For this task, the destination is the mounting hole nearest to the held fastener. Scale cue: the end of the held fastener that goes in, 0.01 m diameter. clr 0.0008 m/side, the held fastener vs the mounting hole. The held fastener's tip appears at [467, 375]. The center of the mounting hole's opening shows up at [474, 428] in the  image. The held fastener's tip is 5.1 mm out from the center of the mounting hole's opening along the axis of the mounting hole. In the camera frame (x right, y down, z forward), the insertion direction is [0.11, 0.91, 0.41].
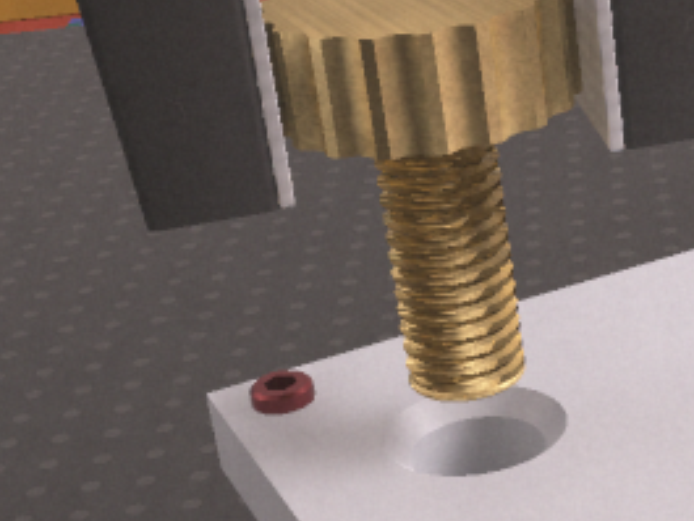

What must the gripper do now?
It's lined up and straight, so push it straight in.
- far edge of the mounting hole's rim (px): [470, 397]
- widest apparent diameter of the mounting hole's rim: 138 px
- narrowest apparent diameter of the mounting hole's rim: 65 px
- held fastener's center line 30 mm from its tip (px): [417, 25]
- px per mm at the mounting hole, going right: 12.0
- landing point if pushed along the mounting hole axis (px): [475, 429]
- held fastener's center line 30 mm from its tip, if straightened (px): [417, 25]
